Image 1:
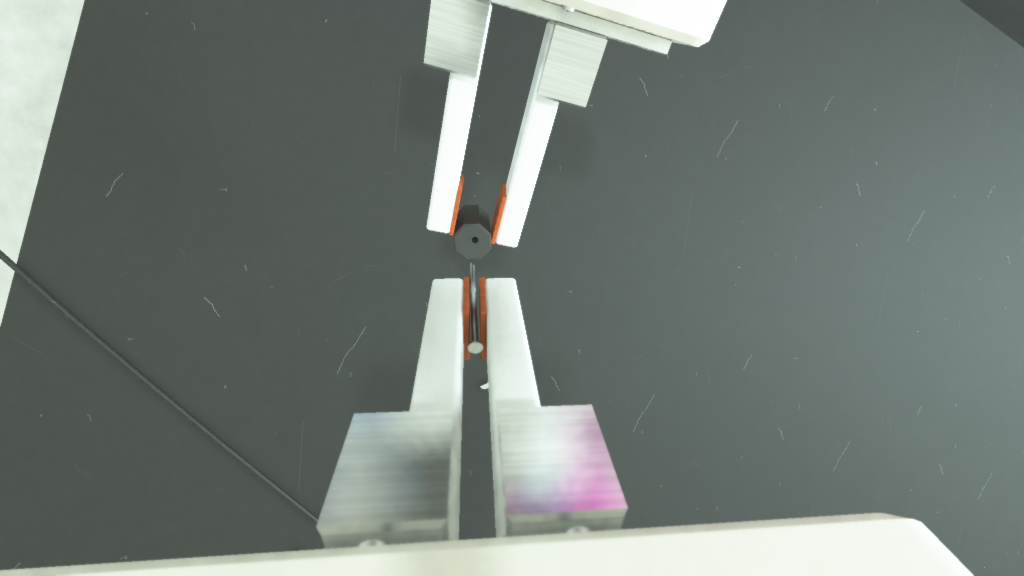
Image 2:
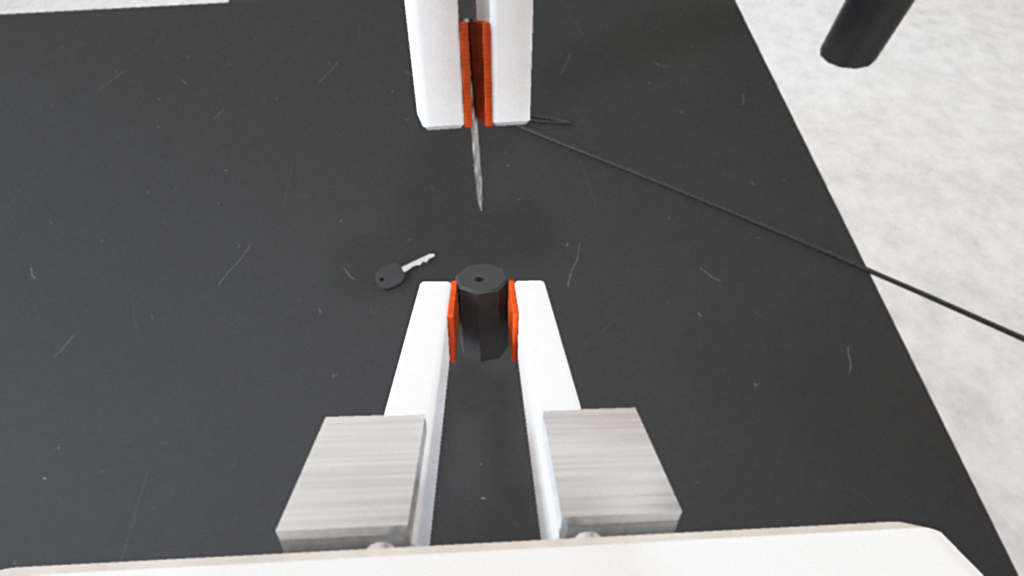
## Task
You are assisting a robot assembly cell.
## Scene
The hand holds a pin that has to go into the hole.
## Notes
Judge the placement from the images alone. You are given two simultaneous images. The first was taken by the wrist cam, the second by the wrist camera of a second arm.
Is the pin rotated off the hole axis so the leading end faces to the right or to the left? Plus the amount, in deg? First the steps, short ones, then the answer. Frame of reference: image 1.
Leading end at (471, 262)
50 mm back along its center line: (474, 329)
If it were straight, that would be at (471, 314)
The difference has a component of 2.8 px to the right
At about 2.6 px/mm, that's 2.8 / 2.6 = 1.1 mm
Its back end leans asin(1.1 / 50) = 1° that way, so its leading end points to the left
Final answer: 1 deg left

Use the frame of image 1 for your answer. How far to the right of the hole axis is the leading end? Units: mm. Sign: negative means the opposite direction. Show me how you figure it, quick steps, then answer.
Leading end at (471, 262), hole at (474, 240)
Gap along the axis ≈ 29.9 mm
Pushed straight in, it lands at (471, 240)
Its miss has a component of 3.1 px to the left
Scale that way ≈ 1.82 px/mm
Offset = 3.1 / 1.82 = 1.7 mm
Final answer: -1.7

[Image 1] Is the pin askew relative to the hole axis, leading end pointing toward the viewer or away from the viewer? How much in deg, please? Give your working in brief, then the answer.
If it were straight, the pin would be seen about 23° from end-on
It's seen about 32° from end-on
Its back end leans 32 - 23 = 9° away from the viewer, so its leading end points toward the viewer
Final answer: 9 deg toward

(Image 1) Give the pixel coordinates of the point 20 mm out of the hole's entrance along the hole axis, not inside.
(475, 254)

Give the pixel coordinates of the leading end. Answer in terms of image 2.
(481, 211)

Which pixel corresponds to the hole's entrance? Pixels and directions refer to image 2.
(479, 278)

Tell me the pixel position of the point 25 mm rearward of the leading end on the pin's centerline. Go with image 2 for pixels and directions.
(475, 140)

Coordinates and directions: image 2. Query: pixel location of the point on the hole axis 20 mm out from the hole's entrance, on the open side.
(477, 235)

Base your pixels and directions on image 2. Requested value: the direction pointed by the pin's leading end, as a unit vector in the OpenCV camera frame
[0.05, 0.89, 0.46]

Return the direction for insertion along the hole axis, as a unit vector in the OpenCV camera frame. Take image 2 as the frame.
[-0.01, 0.82, 0.58]

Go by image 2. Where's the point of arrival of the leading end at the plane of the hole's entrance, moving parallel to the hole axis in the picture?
(483, 277)
